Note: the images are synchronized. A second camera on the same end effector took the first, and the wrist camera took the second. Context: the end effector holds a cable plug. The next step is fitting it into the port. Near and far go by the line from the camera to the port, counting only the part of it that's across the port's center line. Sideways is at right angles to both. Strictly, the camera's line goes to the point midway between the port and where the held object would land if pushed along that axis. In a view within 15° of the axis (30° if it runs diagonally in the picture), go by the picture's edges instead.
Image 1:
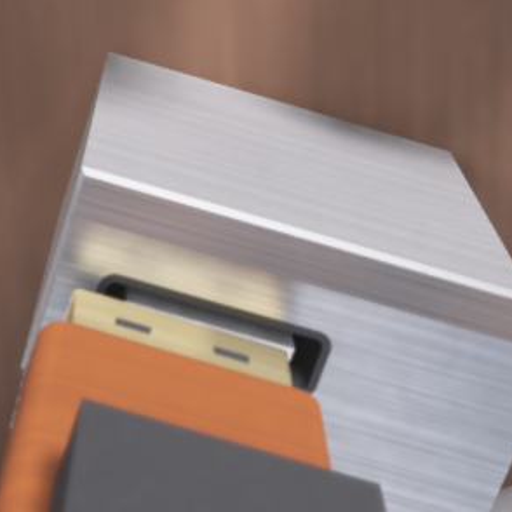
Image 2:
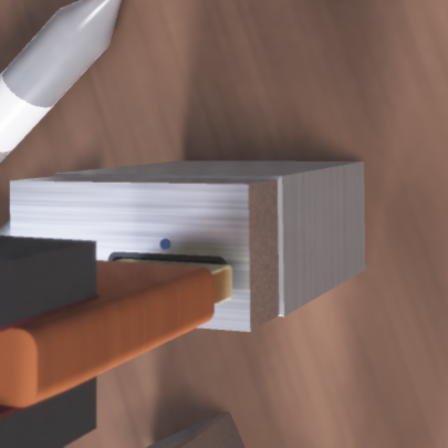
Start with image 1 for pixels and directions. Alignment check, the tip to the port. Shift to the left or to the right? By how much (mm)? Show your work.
Tip at (173, 342), port at (208, 336)
Gap along the axis ≈ 2.2 mm
Pushed straight in, it lands at (174, 330)
Its miss has a component of 34.1 px to the left
Scale that way ≈ 9.42 px/mm
Offset = 34.1 / 9.42 = 3.6 mm
=> 3.6 mm right
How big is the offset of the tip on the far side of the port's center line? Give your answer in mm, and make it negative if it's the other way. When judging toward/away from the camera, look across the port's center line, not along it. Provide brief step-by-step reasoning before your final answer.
Image 1: tip at (173, 342), port at (208, 336)
Image 2: tip at (175, 277), port at (166, 276)
Let g be the gap along the axis, d the offset away from image 1's camera, and s the offset to the right in image 1
s ≈ -3.6 mm
In image 1 it looks 0.5 mm out along the axis: 0.53 g + 0.85 d + 0.02 s = 0.5
In image 2 it looks -1.4 mm out along the axis: 0.62 g - 0.03 d + 0.78 s = -1.4
Solving: g = 2.2 mm, d = -0.7 mm
=> -0.7
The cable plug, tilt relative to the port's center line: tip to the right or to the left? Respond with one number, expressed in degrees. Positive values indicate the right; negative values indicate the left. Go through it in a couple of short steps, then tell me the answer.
Tip at (173, 342)
10 mm back along its center line: (172, 401)
If it were straight, that would be at (172, 400)
The difference has a component of 0.1 px to the left
At about 10.47 px/mm, that's 0.1 / 10.47 = 0.0 mm
Its rear end leans asin(0.0 / 10) = 0° that way
=> 0
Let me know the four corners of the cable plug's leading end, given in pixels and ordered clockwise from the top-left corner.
(74, 285), (289, 349), (270, 396), (58, 334)
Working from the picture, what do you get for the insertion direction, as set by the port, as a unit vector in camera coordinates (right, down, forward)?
[0.03, -0.25, 0.97]
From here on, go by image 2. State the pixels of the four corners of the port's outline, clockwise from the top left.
(112, 256), (222, 261), (223, 297), (112, 290)
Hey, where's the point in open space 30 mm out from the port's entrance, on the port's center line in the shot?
(31, 323)
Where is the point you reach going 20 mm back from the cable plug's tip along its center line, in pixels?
(93, 306)
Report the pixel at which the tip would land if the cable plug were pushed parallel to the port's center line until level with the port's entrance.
(183, 275)
